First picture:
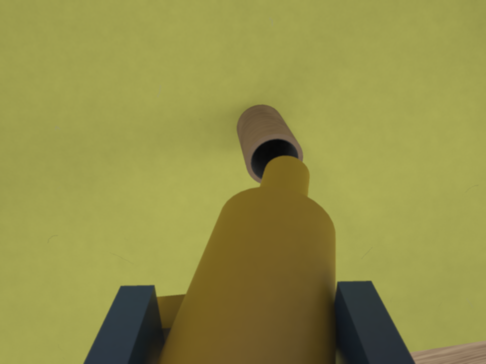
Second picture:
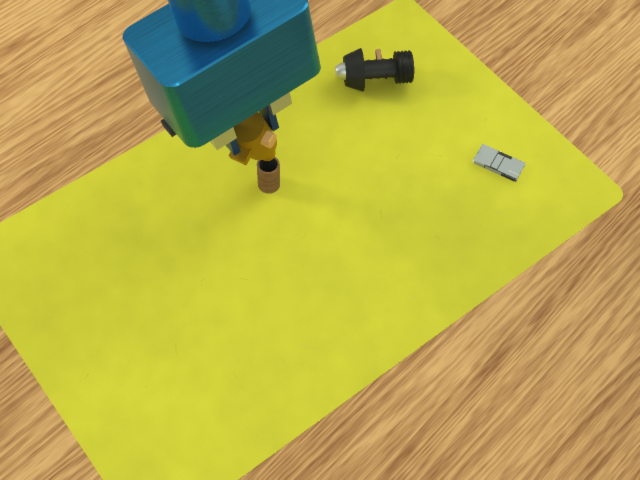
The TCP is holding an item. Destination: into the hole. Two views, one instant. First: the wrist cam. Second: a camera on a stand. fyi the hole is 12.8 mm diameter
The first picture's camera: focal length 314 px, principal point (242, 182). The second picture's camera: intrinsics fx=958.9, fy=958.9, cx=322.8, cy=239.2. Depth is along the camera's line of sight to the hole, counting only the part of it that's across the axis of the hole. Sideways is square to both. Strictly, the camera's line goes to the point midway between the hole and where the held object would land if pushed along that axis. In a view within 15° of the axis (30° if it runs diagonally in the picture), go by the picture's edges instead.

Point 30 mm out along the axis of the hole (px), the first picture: (305, 232)
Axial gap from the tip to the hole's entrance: 0.99 cm
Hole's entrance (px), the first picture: (274, 160)
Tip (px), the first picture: (287, 174)
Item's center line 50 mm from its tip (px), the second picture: (248, 127)
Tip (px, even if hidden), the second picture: (267, 153)
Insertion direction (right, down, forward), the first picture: [-0.12, -0.52, 0.84]
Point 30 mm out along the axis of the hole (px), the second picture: (267, 138)
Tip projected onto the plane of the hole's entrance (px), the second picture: (268, 162)
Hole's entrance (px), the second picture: (268, 164)
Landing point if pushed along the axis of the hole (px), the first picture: (278, 155)
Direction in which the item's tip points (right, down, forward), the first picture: [0.23, -0.60, 0.77]
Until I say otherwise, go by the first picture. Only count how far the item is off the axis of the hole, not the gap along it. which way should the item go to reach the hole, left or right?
left
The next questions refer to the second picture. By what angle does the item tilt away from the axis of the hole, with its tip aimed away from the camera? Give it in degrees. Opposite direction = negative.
16
